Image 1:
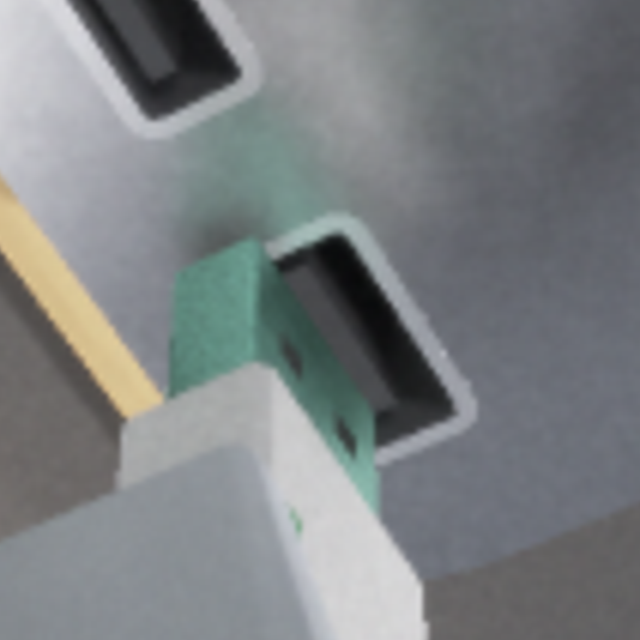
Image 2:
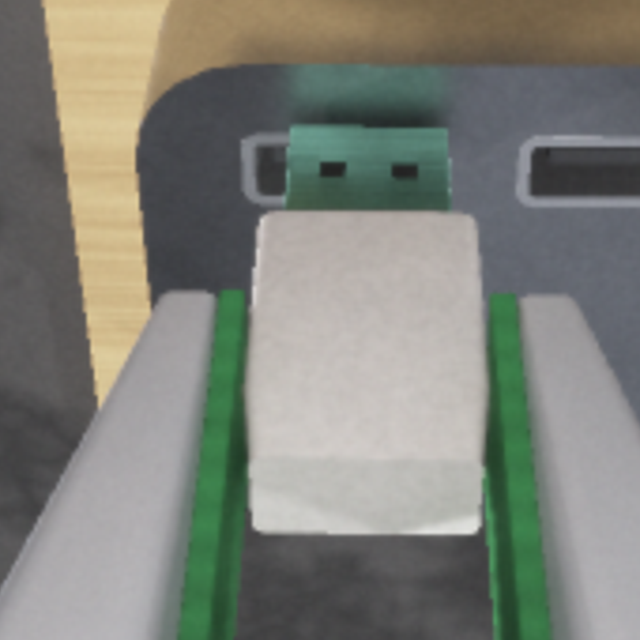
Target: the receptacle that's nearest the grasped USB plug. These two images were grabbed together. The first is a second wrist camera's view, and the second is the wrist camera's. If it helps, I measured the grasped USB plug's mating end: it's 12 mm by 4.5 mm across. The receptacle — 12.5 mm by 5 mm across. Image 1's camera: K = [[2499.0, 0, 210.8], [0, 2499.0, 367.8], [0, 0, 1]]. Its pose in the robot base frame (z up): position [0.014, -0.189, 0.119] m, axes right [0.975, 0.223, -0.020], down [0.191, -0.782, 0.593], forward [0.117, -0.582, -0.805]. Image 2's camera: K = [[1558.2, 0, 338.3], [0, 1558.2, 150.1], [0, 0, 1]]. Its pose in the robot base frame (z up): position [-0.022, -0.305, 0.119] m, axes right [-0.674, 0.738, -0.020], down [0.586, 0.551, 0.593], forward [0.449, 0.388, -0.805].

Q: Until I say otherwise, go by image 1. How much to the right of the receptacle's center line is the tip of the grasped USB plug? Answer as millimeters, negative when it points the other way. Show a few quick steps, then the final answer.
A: Tip at (275, 343), receptacle at (357, 343)
Gap along the axis ≈ 1.3 mm
Pushed straight in, it lands at (275, 328)
Its miss has a component of 81.9 px to the left
Scale that way ≈ 20.7 px/mm
Offset = 81.9 / 20.7 = 4.0 mm
=> -4.0

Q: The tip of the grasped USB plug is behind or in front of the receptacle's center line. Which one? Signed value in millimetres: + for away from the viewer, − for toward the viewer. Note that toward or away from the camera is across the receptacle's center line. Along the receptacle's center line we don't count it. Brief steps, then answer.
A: Image 1: tip at (275, 343), receptacle at (357, 343)
Image 2: tip at (368, 148), receptacle at (333, 170)
Let g be the gap along the axis, d the offset away from image 1's camera, and s the offset to the right in image 1
s ≈ -4.0 mm
In image 1 it looks -0.2 mm out along the axis: 0.59 g + 0.81 d + 0.02 s = -0.2
In image 2 it looks -1.7 mm out along the axis: 0.6 g - 0.34 d + 0.72 s = -1.7
Solving: g = 1.3 mm, d = -1.1 mm
=> -1.1
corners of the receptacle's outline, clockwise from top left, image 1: (248, 270), (342, 227), (462, 413), (371, 452)
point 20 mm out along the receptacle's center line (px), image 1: (370, 622)
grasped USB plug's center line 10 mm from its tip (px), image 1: (275, 474)
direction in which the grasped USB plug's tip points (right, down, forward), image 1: [0.02, -0.59, 0.80]
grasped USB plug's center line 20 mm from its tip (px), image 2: (367, 325)
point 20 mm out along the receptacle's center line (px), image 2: (327, 345)
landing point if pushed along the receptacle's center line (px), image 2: (368, 139)

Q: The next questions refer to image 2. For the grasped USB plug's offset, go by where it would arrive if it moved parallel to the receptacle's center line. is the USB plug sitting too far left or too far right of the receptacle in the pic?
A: too far right

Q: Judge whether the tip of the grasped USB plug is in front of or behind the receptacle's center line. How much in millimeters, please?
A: 3.1 mm in front

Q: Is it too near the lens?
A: Yes
